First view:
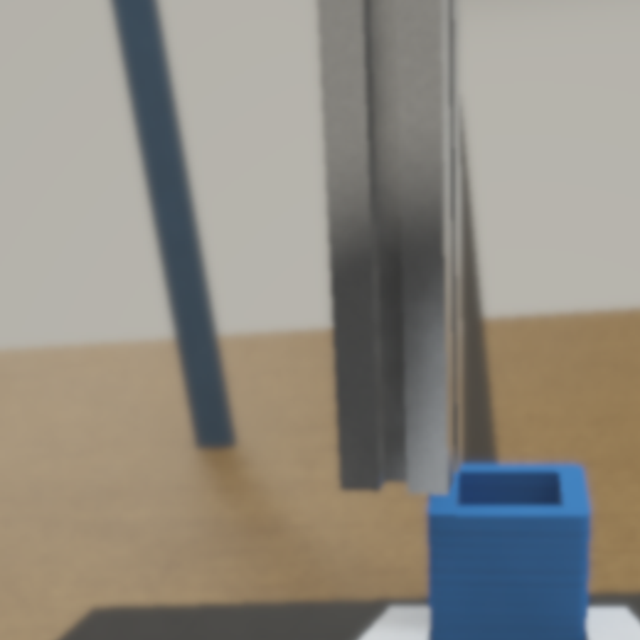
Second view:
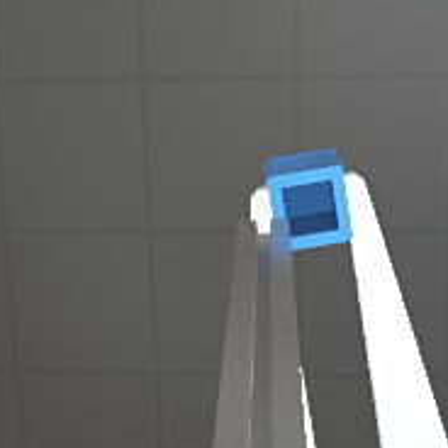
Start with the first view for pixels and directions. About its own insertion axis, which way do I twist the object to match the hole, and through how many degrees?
Counterclockwise, through 6 degrees.

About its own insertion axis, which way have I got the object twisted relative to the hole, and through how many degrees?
Clockwise, through 6 degrees.

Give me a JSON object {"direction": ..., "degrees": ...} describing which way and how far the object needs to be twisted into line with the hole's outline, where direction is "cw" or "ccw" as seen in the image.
{"direction": "ccw", "degrees": 6}

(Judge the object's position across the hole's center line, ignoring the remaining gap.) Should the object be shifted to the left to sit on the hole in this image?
No

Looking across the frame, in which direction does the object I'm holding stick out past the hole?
To the left.

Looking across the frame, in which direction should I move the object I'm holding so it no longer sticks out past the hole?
To the right.

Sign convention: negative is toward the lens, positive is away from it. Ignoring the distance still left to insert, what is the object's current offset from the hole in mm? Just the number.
-4.4

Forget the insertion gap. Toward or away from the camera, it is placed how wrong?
Too much toward the camera

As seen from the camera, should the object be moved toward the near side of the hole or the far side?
far
